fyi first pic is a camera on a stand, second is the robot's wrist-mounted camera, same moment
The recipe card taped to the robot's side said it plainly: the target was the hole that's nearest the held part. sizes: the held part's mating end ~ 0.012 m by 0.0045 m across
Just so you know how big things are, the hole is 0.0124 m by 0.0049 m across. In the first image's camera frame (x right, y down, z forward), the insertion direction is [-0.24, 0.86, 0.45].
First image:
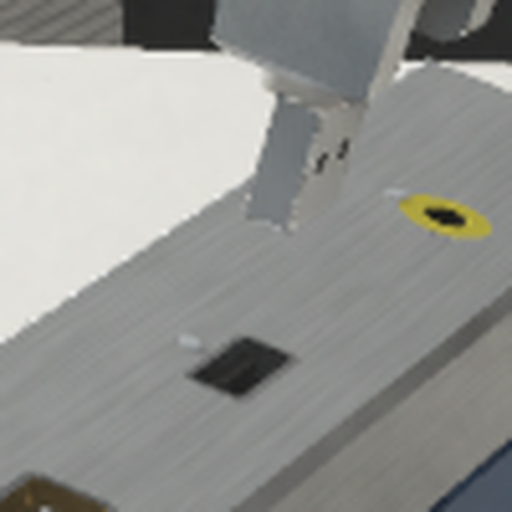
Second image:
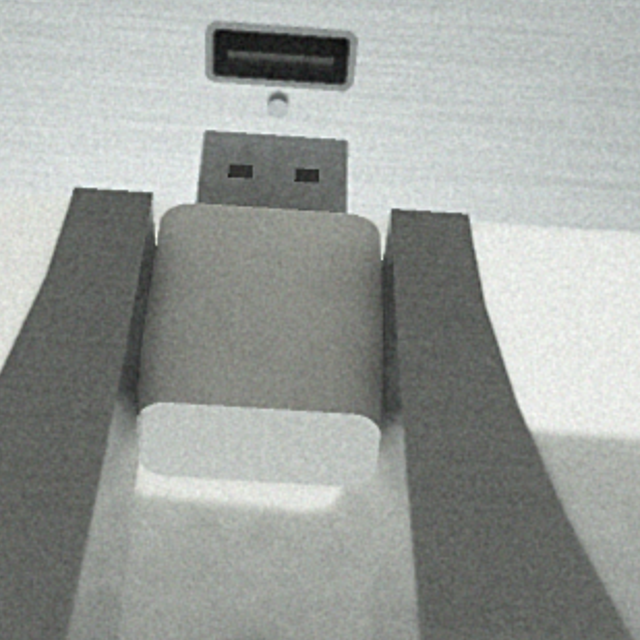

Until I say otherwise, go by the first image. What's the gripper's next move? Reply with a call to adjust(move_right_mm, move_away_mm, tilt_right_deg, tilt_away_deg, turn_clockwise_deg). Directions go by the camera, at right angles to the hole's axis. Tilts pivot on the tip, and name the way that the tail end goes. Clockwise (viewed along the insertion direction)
adjust(-0.1, 0.1, 0, 0, 0)
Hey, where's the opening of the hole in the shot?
(242, 367)
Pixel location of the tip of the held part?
(291, 206)
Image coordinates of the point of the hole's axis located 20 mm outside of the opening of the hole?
(302, 161)
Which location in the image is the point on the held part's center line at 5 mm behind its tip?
(306, 153)
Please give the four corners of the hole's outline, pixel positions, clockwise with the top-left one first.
(189, 377), (244, 336), (294, 357), (239, 398)
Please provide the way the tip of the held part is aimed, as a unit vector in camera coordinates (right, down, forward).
[-0.24, 0.86, 0.45]
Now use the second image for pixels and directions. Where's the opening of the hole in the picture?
(280, 57)
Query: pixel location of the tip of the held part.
(274, 155)
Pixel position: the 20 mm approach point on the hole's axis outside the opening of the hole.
(272, 187)
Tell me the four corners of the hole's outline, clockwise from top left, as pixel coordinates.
(212, 27), (351, 37), (346, 85), (211, 75)
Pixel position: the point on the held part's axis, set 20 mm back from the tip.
(265, 311)
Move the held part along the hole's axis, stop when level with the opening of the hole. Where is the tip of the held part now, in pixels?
(280, 55)
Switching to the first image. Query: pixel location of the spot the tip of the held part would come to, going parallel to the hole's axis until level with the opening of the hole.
(243, 368)
